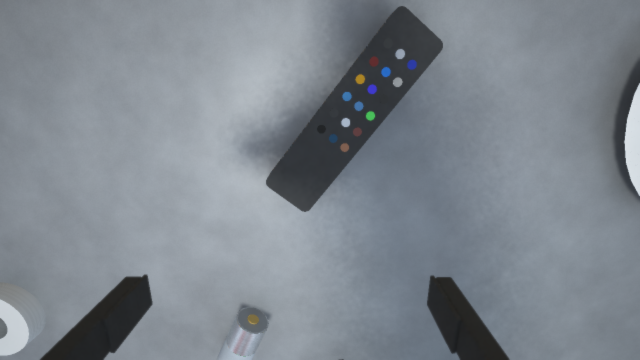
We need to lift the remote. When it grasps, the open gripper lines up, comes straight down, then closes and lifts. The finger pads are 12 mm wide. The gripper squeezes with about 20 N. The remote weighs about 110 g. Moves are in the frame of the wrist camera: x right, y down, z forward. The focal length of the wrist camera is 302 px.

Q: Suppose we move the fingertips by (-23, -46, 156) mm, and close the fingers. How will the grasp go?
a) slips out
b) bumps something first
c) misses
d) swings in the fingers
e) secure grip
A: b
